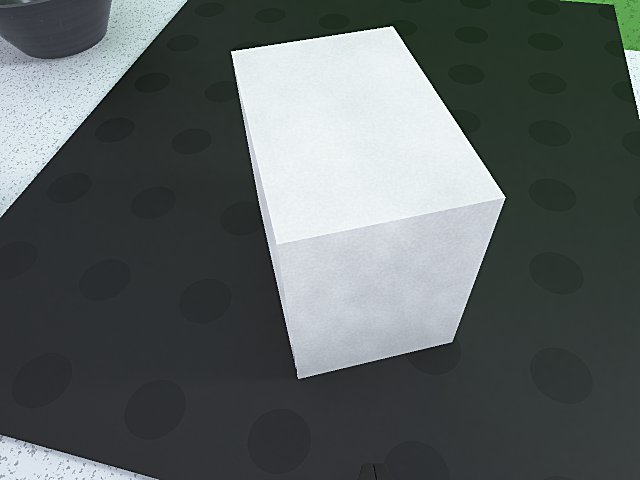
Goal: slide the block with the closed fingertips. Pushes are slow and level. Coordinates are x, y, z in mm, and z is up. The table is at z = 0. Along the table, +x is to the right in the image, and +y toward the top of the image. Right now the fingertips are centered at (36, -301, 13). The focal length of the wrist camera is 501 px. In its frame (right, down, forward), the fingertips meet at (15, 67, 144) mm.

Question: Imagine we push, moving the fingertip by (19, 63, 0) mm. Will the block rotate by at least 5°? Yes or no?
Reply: Yes

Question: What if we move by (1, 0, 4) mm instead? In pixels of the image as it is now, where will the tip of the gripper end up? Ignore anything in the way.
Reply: (377, 467)
